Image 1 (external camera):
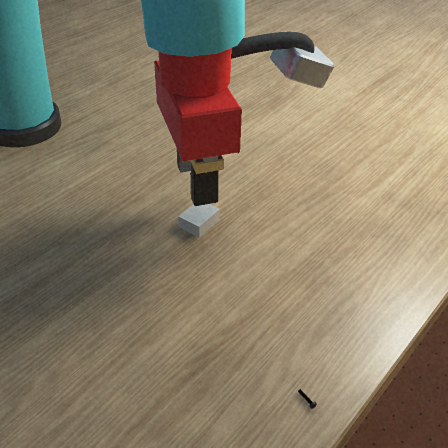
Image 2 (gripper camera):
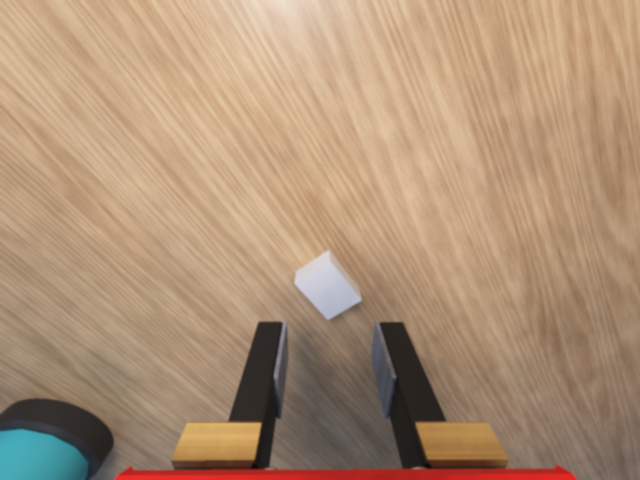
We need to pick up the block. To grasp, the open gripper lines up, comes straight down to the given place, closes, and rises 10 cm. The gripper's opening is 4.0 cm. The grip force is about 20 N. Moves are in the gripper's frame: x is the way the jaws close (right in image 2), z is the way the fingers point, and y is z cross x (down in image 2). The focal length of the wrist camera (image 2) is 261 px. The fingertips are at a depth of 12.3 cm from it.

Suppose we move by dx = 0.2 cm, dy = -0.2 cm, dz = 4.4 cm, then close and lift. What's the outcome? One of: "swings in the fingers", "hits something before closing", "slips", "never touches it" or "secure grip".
hits something before closing

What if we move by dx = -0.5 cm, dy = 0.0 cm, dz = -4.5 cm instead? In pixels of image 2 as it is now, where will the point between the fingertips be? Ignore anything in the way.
[319, 446]

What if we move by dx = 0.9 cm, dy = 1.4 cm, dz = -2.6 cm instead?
[354, 414]

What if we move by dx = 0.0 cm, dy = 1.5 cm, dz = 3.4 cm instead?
[327, 316]

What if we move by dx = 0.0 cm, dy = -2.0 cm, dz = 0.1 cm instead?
[331, 303]
